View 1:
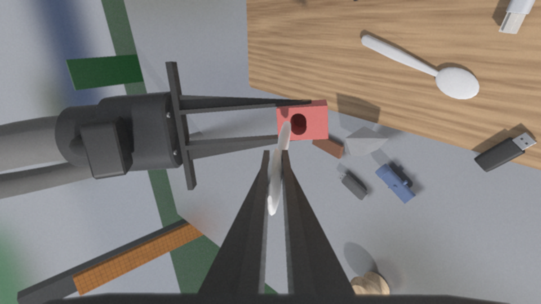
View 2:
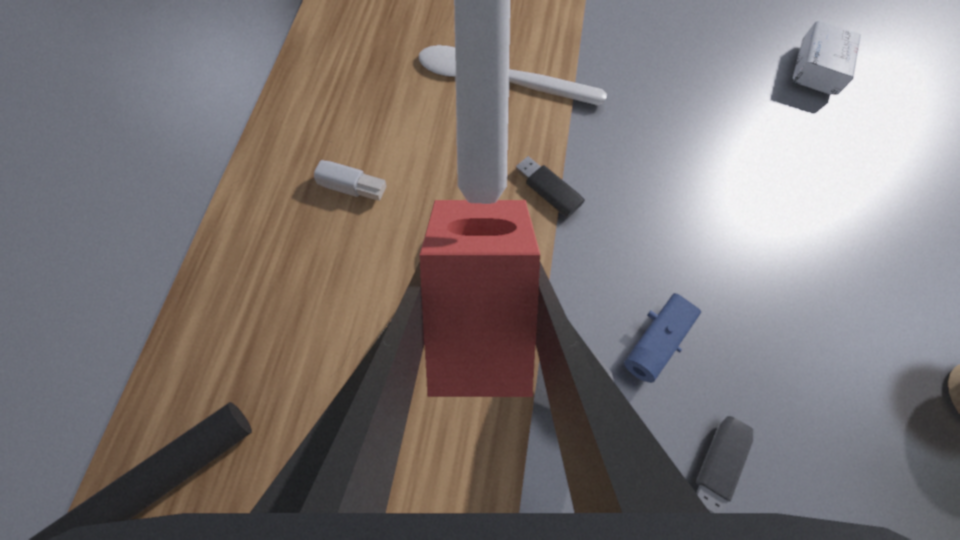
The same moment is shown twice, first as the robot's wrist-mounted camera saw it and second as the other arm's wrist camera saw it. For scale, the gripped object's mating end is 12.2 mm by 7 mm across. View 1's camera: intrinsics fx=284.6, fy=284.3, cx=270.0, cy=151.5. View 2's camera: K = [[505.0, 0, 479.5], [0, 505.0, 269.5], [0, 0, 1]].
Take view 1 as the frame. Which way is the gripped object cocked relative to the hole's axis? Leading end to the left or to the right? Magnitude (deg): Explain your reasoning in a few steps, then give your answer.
Leading end at (286, 127)
50 mm back along its center line: (283, 142)
If it were straight, that would be at (279, 142)
The difference has a component of 3.9 px to the right
At about 1.46 px/mm, that's 3.9 / 1.46 = 2.7 mm
Its tail end leans asin(2.7 / 50) = 3° that way, so its leading end points to the left
Answer: 3° left
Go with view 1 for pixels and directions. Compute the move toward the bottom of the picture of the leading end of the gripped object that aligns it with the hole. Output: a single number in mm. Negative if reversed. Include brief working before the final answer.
Leading end at (286, 127), hole at (298, 124)
Gap along the axis ≈ 10.0 mm
Pushed straight in, it lands at (288, 124)
Its miss has a component of 0.8 px toward the bottom of the picture
Scale that way ≈ 1.12 px/mm
Offset = 0.8 / 1.12 = 0.7 mm
Answer: -0.7
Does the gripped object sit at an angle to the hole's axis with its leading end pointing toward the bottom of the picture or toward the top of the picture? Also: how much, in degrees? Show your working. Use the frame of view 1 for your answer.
Leading end at (286, 127)
50 mm back along its center line: (283, 142)
If it were straight, that would be at (279, 142)
The difference has a component of 0.4 px toward the top of the picture
At about 1.42 px/mm, that's 0.4 / 1.42 = 0.3 mm
Its tail end leans asin(0.3 / 50) = 0° that way
Answer: 0°
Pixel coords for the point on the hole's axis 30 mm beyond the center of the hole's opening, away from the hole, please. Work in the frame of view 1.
(295, 132)
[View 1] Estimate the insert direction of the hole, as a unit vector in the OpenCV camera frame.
[0.16, -0.29, 0.94]
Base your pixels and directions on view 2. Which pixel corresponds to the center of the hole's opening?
(481, 226)
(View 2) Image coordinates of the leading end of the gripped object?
(481, 201)
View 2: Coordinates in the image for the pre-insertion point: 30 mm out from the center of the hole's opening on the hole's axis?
(481, 114)
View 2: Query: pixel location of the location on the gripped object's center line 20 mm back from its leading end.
(481, 118)
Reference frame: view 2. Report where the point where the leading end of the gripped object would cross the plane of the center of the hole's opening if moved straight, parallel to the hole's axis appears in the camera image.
(481, 238)
